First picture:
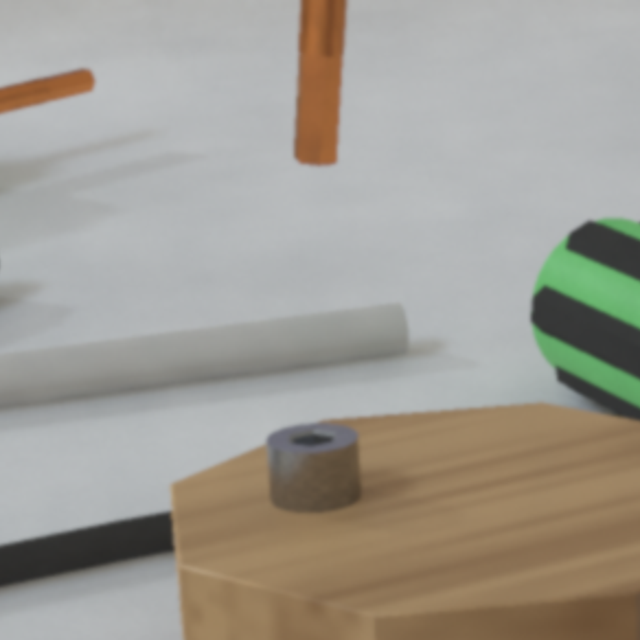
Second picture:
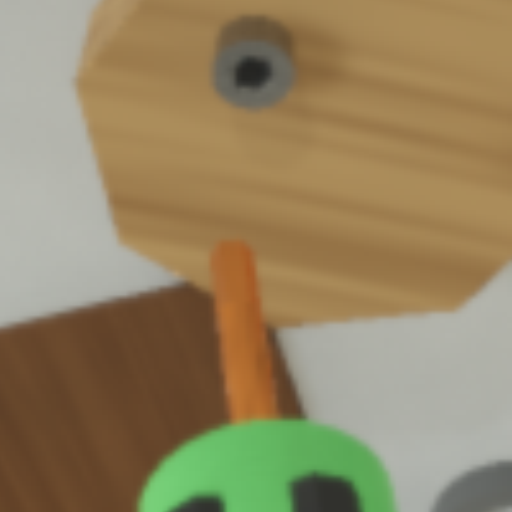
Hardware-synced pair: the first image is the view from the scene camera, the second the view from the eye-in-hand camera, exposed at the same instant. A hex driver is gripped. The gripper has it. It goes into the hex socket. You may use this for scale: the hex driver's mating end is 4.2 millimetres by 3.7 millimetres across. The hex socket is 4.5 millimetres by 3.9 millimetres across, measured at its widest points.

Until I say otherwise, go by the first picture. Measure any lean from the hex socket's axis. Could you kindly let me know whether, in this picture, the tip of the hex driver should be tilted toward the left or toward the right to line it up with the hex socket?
The tip should be tilted toward the right.
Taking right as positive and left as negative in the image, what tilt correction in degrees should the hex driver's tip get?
7°
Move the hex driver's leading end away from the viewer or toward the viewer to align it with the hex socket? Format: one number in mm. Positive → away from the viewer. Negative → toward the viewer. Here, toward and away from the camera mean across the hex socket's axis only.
+4.3
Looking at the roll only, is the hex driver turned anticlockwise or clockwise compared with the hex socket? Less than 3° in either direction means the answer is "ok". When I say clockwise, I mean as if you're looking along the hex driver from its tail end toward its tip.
Anticlockwise
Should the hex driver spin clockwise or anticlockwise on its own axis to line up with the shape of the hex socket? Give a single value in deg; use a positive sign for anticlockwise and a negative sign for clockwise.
-14
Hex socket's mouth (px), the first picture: (312, 437)
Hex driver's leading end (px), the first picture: (314, 162)
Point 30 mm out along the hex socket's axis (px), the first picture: (292, 130)
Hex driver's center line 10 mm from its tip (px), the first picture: (320, 52)
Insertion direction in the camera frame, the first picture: [0.04, 0.92, 0.38]
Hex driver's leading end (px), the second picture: (230, 253)
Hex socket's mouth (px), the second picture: (252, 75)
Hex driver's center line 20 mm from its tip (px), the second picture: (249, 387)
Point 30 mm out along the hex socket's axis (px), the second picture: (242, 228)
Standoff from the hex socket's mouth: 27.9 mm
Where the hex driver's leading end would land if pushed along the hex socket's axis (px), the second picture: (241, 109)
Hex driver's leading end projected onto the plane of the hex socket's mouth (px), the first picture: (332, 450)
